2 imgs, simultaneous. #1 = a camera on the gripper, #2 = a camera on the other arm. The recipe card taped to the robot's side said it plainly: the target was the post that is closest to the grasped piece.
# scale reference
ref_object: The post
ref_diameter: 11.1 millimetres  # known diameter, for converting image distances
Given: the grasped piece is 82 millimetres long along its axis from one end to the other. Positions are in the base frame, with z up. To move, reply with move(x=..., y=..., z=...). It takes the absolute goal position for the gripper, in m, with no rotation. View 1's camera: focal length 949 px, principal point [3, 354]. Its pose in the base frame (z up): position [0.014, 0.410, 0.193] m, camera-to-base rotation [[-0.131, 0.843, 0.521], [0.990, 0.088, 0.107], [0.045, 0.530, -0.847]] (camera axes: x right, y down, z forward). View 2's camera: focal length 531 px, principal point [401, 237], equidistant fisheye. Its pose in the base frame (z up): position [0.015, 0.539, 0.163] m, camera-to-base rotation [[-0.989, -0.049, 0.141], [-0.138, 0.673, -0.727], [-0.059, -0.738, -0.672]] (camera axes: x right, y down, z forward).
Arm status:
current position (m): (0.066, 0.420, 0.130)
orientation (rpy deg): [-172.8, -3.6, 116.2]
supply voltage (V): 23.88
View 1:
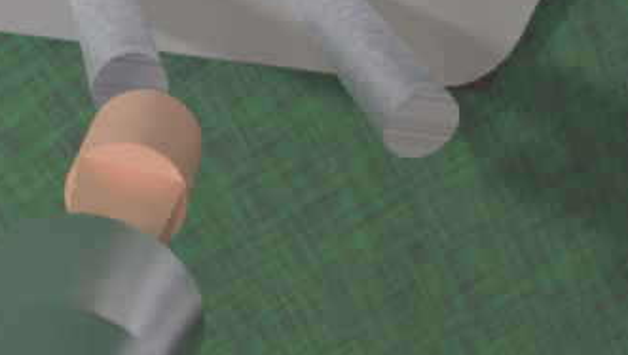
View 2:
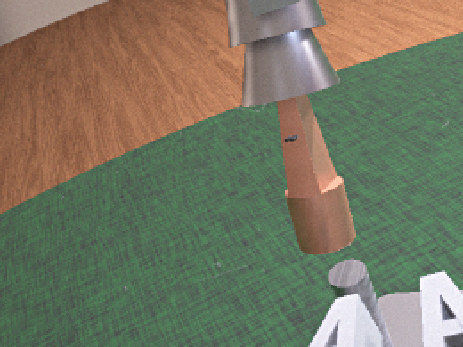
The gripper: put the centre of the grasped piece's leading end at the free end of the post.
move(x=0.063, y=0.419, z=0.118)
